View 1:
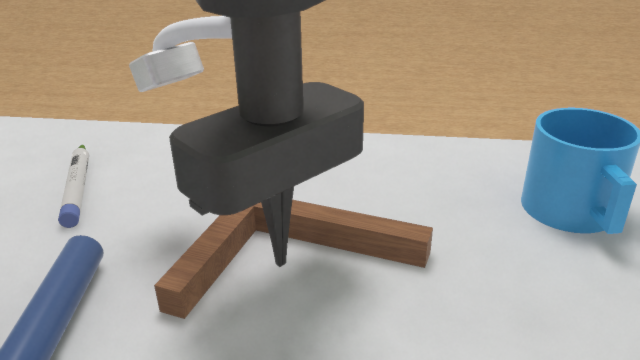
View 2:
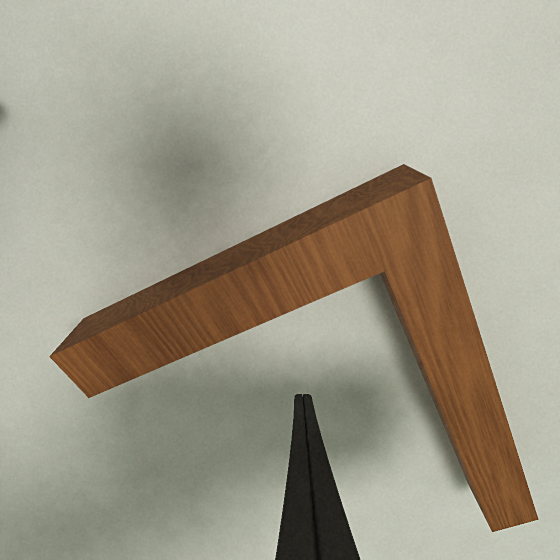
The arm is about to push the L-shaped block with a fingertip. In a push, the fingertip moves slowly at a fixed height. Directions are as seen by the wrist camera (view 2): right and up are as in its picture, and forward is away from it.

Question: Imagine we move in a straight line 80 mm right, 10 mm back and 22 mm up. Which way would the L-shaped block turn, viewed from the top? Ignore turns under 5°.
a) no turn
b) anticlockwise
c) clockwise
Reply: b

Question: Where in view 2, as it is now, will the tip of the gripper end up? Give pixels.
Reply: (516, 348)

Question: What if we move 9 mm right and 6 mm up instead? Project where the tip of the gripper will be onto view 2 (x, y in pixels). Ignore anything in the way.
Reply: (324, 382)
